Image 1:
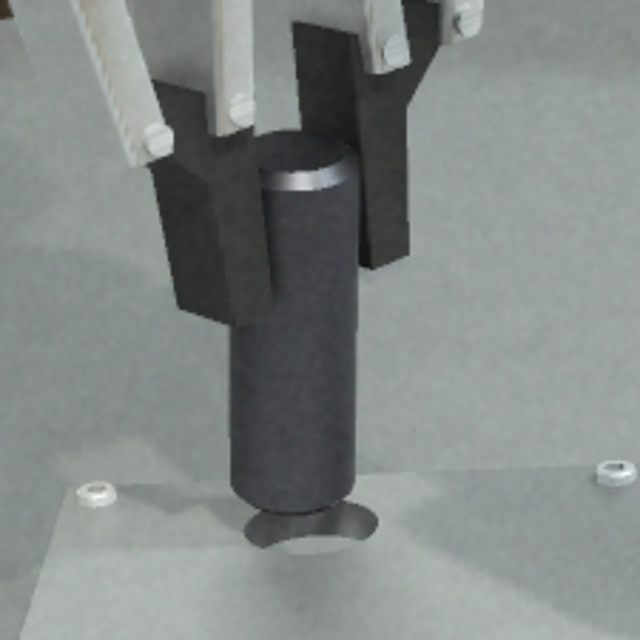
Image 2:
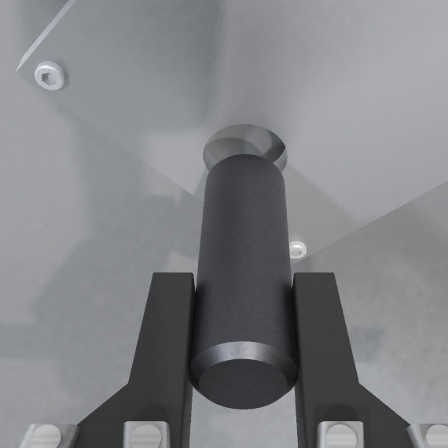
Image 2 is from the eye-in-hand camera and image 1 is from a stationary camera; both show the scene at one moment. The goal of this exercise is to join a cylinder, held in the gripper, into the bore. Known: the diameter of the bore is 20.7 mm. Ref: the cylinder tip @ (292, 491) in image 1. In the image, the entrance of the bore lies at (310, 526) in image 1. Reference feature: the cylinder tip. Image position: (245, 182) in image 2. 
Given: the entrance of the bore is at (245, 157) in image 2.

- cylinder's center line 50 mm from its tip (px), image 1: (293, 202)
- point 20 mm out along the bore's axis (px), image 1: (301, 408)
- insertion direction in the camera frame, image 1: [0.15, 0.91, 0.39]
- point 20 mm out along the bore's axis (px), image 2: (243, 218)
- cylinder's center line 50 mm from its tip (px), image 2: (243, 346)
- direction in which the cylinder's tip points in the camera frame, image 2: [0.01, -0.68, 0.73]
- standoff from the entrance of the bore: 5 mm
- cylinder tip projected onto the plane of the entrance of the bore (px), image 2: (245, 168)
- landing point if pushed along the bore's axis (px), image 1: (294, 520)
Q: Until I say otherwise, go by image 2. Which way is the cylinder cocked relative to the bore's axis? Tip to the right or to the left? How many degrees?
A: left, 0.8 degrees
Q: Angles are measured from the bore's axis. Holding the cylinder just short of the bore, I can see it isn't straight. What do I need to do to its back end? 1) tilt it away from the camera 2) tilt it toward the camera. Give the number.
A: 1
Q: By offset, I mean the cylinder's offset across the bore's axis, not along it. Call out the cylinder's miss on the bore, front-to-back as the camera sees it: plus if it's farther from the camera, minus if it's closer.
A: +4 mm
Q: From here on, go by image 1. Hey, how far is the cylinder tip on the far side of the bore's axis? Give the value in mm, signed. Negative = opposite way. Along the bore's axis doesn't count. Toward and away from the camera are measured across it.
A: 3
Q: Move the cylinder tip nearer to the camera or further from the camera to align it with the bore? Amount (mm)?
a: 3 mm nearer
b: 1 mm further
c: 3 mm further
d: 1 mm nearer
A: a
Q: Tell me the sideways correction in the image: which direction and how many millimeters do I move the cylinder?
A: Right, 2 mm
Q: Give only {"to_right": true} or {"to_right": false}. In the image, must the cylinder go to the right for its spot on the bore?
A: {"to_right": true}
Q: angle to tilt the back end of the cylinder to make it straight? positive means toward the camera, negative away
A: -6.9°
